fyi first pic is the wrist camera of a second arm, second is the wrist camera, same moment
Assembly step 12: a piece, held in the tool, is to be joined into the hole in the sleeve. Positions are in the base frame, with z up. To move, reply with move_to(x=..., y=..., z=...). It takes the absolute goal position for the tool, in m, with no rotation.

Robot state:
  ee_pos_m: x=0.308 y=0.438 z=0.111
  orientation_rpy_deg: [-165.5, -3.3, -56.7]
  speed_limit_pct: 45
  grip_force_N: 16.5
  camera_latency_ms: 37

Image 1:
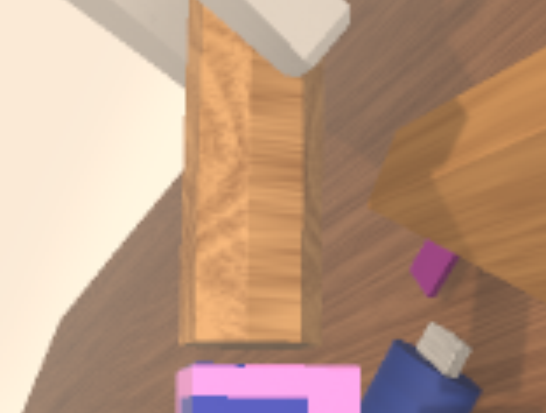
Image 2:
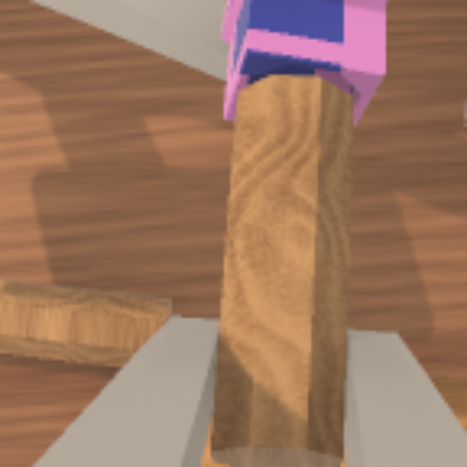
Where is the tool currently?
x=0.308 y=0.438 z=0.111
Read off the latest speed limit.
45%
